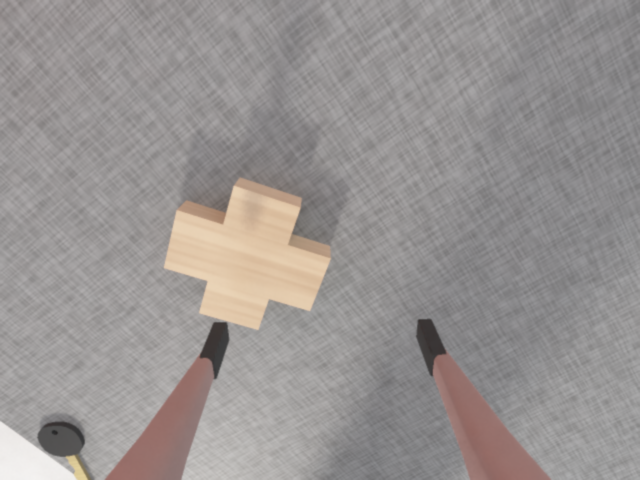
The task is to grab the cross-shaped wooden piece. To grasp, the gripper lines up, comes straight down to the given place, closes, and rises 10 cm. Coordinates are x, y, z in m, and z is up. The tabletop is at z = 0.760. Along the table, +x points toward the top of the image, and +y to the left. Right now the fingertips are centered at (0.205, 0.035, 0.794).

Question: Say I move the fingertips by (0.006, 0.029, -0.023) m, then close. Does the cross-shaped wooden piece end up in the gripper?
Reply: Yes.

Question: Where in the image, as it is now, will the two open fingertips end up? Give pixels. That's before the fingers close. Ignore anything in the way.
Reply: (176, 292) and (346, 289)

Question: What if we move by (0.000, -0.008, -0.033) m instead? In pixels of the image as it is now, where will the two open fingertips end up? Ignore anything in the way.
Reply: (256, 293) and (417, 290)

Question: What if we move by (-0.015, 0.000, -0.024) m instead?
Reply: (241, 327) and (403, 325)
